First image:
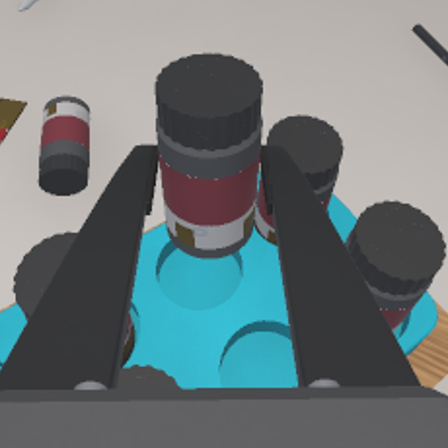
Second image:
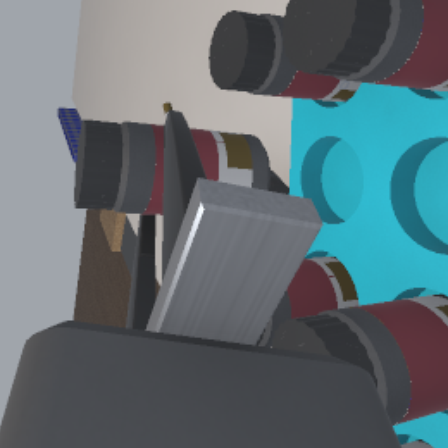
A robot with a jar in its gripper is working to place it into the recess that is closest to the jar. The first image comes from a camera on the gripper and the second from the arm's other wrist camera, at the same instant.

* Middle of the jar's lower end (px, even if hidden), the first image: (210, 224)
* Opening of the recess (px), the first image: (199, 267)
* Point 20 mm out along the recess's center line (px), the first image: (198, 245)
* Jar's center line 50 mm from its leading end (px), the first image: (209, 123)
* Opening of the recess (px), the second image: (329, 179)
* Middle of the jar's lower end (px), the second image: (251, 176)
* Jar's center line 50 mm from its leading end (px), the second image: (124, 166)
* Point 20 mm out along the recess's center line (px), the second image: (291, 179)
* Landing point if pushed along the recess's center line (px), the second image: (339, 176)
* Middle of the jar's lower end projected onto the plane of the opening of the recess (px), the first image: (210, 275)
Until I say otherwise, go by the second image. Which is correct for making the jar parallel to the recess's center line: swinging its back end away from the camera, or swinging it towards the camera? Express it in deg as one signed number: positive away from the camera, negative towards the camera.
-5
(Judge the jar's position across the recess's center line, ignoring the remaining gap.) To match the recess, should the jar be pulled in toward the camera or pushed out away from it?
Pushed out
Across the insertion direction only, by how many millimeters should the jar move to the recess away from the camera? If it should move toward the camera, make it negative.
+6 mm
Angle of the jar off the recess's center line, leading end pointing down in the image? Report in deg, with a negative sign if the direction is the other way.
+4
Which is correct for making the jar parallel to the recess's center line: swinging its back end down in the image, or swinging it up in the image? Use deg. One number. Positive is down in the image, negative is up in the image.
+4
